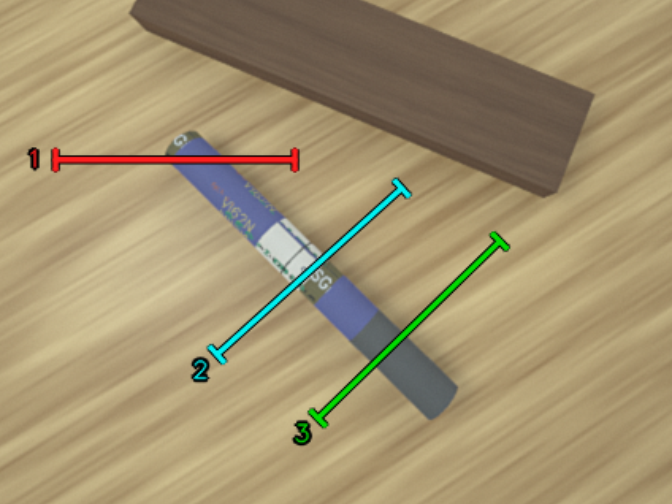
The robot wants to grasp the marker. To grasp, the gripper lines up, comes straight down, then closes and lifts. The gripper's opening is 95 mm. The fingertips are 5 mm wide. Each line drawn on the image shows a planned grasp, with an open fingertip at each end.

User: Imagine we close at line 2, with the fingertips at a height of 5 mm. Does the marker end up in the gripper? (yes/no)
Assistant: yes
